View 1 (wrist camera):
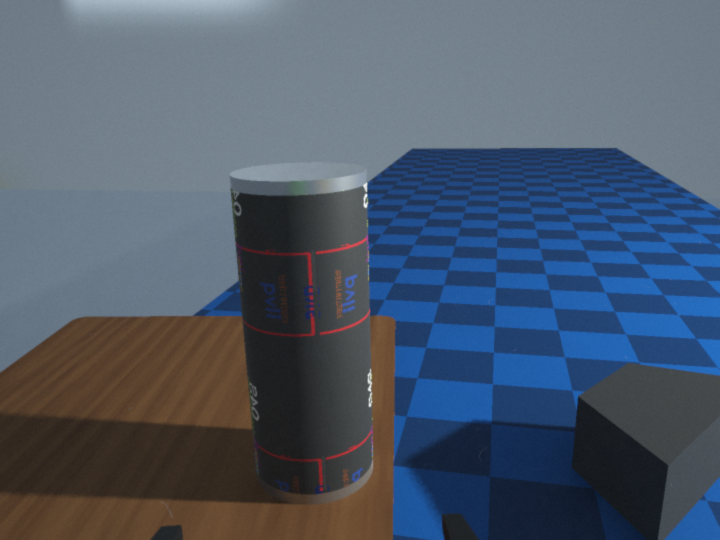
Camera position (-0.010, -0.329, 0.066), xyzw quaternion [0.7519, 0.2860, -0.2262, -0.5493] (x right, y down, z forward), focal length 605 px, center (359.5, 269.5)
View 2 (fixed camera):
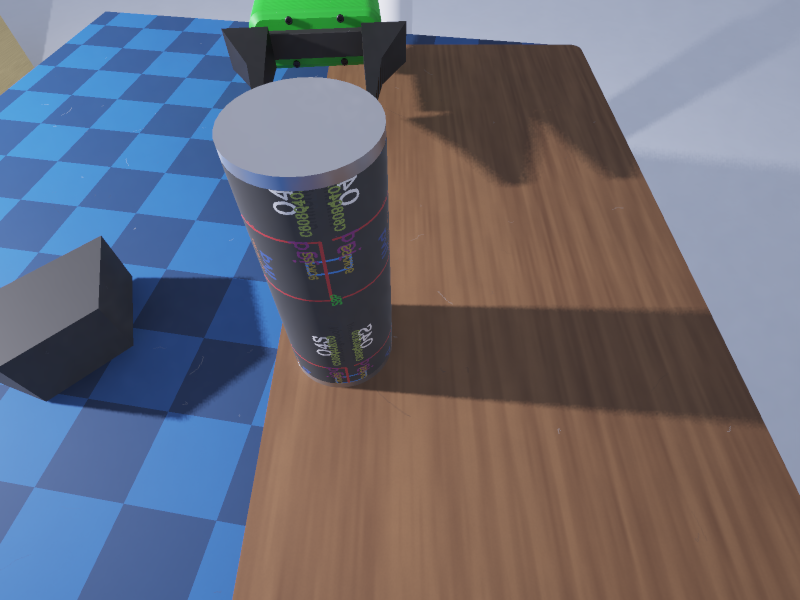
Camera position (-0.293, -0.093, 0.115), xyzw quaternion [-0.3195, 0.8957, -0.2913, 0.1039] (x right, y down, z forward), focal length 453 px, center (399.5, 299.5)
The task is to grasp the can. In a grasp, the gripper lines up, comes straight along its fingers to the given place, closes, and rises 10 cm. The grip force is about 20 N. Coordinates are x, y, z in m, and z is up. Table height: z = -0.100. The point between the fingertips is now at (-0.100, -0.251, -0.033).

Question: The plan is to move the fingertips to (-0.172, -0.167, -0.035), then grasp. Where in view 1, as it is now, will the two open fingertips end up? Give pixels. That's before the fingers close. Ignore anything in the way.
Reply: (268, 344) and (416, 339)

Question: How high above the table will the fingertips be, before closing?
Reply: 0.065 m

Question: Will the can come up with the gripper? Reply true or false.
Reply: false
